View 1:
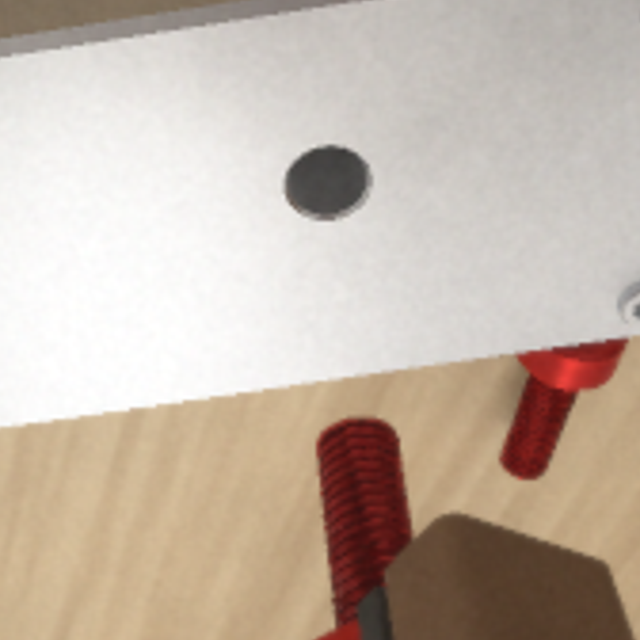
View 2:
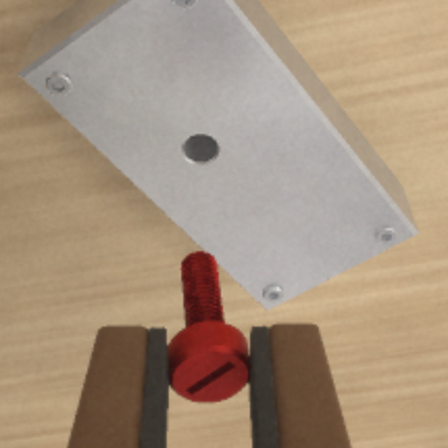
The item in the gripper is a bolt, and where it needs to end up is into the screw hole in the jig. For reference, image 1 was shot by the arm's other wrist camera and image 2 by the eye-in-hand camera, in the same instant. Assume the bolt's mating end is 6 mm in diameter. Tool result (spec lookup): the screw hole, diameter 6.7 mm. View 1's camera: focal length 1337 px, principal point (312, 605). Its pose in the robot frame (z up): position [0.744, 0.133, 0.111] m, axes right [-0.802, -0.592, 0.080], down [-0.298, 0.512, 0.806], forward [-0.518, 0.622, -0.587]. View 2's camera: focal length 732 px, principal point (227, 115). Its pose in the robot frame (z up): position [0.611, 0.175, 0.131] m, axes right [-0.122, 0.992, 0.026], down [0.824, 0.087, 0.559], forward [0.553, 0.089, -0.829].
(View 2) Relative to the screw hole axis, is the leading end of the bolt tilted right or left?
left

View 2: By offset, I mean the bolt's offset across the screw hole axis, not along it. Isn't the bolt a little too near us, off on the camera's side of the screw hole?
No

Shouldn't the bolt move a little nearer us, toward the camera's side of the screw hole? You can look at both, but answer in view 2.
Yes

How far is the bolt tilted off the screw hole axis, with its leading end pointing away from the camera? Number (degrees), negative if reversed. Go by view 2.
3

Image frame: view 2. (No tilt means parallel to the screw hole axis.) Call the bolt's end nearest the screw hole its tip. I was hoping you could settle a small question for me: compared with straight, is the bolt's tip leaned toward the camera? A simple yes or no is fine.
No
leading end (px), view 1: (356, 440)
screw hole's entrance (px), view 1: (328, 184)
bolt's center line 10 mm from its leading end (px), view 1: (372, 560)
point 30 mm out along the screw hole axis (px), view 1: (365, 449)
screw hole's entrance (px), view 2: (200, 149)
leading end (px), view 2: (198, 264)
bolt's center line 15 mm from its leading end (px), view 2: (206, 336)
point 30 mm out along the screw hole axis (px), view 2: (199, 262)
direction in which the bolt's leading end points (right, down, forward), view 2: [-0.10, -0.51, 0.85]
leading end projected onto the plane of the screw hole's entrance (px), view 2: (199, 153)
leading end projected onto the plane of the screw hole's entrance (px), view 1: (321, 179)
